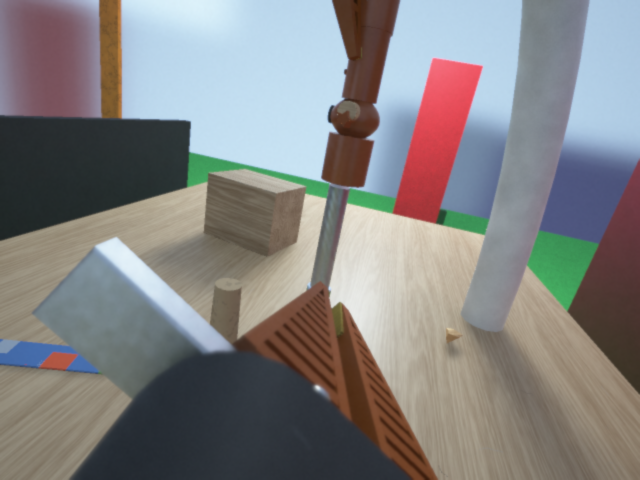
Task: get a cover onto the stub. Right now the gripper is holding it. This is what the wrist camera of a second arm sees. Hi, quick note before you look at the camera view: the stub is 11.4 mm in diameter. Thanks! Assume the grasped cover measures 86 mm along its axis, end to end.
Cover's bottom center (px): [342, 182]
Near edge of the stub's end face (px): [339, 188]
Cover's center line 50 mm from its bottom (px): [363, 80]
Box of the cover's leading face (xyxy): [320, 176, 364, 187]
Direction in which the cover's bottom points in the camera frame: [-0.18, 0.93, 0.33]
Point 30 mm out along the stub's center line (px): [351, 128]
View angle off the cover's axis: 80°
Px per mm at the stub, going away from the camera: 0.3
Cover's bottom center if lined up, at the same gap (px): [340, 181]
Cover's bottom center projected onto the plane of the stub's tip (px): [341, 187]
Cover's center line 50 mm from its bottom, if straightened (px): [363, 80]
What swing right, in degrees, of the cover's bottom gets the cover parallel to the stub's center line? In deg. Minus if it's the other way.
0
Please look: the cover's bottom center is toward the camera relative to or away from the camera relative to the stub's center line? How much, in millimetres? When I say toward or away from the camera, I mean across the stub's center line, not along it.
Hard to tell from this view: somewhere between 12.0 mm toward and 1.0 mm away. A closer look or another angle would help.
